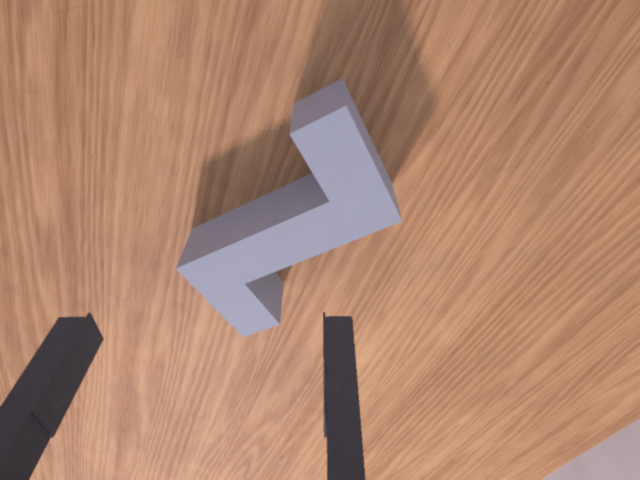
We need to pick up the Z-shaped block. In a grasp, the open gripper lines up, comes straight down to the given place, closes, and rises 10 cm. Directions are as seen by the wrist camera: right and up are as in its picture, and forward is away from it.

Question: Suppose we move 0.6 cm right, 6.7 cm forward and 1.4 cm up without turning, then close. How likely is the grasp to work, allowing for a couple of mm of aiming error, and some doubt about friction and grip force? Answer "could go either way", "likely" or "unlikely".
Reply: could go either way

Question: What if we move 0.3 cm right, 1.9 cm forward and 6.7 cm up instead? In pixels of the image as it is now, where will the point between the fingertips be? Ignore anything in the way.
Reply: [236, 102]
